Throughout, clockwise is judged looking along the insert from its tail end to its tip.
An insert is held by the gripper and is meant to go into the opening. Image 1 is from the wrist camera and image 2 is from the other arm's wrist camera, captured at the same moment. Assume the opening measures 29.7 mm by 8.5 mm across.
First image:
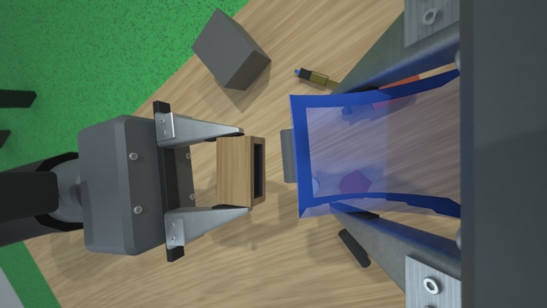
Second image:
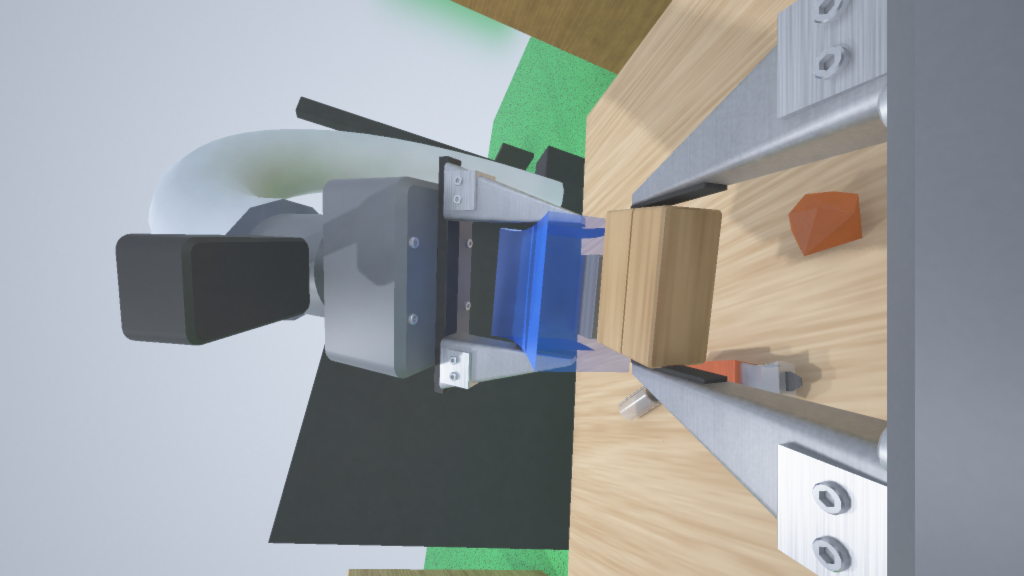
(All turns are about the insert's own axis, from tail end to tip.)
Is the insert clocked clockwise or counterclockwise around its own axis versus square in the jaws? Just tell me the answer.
Counterclockwise
